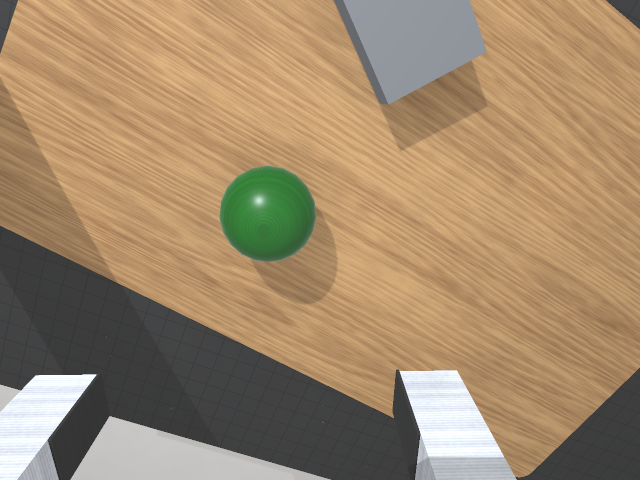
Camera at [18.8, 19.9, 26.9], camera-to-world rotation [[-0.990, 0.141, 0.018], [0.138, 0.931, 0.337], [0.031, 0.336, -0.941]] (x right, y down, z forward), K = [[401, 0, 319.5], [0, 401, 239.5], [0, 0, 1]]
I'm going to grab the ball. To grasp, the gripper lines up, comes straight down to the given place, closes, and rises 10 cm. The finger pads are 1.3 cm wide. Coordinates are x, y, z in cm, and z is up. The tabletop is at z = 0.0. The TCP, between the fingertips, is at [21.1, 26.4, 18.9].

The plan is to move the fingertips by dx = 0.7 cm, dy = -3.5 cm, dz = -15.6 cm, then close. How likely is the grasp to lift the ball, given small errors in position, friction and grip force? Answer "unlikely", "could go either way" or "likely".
unlikely

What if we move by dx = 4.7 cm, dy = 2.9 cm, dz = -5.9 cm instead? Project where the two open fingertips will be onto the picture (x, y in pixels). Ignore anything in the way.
[84, 365] and [257, 364]

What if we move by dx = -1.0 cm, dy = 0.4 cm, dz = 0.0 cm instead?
[152, 401] and [436, 397]

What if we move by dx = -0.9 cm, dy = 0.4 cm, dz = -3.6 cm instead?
[188, 324] and [400, 322]
